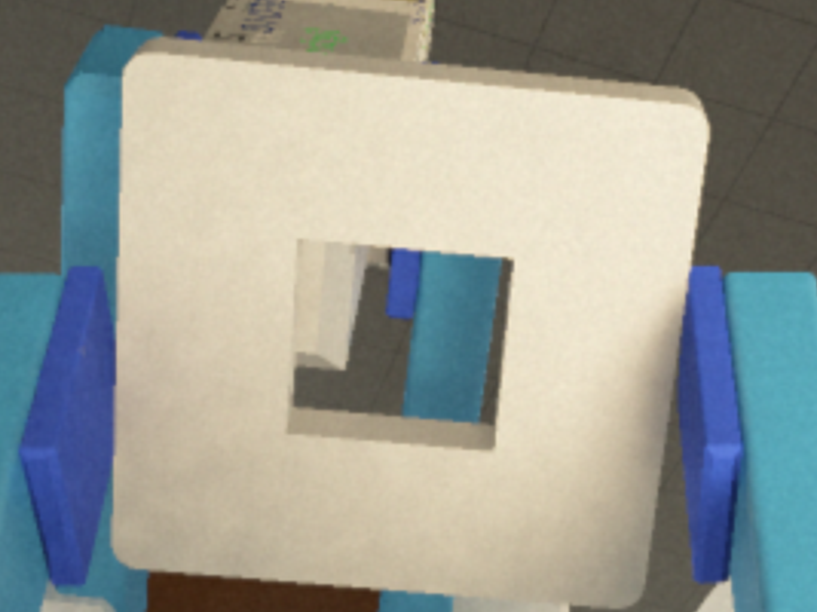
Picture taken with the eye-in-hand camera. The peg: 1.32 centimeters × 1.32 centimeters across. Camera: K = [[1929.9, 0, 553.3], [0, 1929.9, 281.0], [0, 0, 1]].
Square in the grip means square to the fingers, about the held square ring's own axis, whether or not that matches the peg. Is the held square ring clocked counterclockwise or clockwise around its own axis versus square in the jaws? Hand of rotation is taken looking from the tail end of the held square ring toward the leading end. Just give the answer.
Clockwise
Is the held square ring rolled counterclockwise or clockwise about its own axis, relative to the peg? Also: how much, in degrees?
Counterclockwise, 1.0°
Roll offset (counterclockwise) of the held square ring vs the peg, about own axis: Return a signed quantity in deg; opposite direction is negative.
1.0
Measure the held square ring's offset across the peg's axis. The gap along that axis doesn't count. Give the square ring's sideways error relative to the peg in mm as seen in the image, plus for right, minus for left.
+10.4 mm
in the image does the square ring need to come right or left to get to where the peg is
left
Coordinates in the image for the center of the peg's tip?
(255, 286)
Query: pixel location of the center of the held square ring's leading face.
(401, 323)
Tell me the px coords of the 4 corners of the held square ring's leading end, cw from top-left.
(135, 33), (706, 89), (637, 580), (122, 537)
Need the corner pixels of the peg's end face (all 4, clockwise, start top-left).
(192, 218), (326, 232), (316, 353), (185, 339)
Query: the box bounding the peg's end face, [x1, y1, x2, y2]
[185, 218, 326, 353]
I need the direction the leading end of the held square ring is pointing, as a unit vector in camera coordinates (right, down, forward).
[-0.02, -0.37, 0.93]
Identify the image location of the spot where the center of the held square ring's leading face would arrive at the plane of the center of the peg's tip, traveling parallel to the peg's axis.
(402, 314)
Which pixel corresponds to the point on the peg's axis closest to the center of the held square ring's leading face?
(252, 295)
